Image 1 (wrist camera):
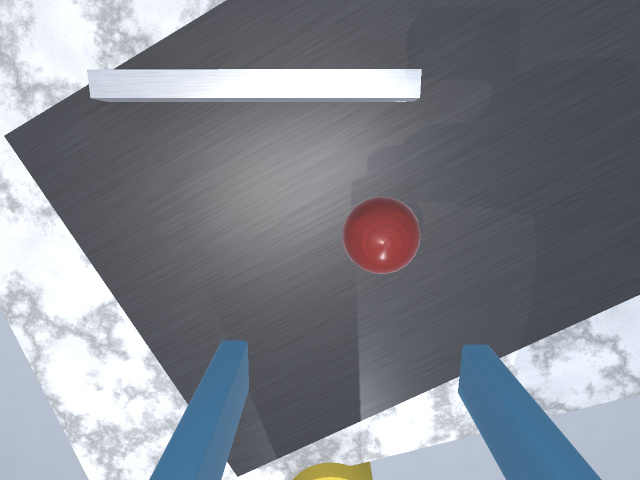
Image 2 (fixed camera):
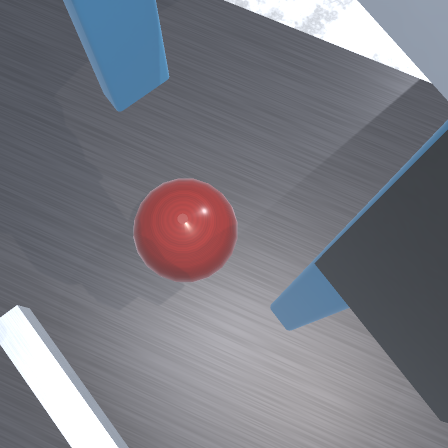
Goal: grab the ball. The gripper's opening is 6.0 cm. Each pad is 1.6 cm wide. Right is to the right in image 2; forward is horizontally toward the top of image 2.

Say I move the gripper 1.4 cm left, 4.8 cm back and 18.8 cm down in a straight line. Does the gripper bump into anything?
No
